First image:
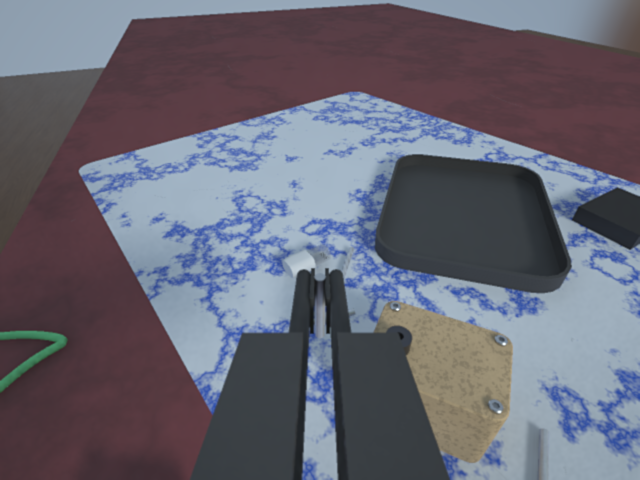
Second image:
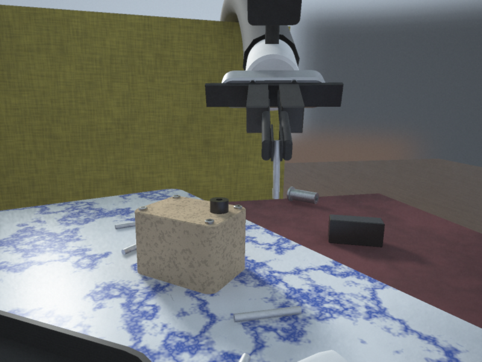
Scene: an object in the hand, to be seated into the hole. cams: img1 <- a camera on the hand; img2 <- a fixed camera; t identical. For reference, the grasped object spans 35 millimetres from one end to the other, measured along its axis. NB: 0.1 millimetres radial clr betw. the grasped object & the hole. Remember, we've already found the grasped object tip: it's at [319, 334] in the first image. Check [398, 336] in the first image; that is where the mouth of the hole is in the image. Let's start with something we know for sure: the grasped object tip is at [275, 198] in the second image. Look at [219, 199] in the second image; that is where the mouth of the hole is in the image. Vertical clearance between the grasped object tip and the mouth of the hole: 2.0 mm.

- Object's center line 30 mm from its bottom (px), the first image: [319, 286]
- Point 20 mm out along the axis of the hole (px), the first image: [404, 306]
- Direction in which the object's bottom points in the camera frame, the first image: [0.00, 0.78, 0.63]
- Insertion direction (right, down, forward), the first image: [0.02, 0.78, 0.63]
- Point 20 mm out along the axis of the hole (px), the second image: [219, 167]
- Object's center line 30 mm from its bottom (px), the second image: [276, 149]
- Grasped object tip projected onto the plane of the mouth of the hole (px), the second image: [275, 201]
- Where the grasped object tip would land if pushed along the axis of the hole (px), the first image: [320, 337]

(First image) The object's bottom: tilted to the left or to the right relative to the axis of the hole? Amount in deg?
Left, 1°

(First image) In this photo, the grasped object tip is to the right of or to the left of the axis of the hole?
Left

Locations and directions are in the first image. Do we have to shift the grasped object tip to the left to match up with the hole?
No

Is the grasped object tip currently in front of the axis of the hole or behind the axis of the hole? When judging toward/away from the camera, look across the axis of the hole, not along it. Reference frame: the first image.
In front

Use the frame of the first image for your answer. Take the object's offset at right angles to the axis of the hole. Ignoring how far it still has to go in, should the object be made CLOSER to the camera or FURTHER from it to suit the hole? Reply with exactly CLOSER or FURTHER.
FURTHER

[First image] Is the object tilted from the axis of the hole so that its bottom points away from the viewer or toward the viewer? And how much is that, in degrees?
0°
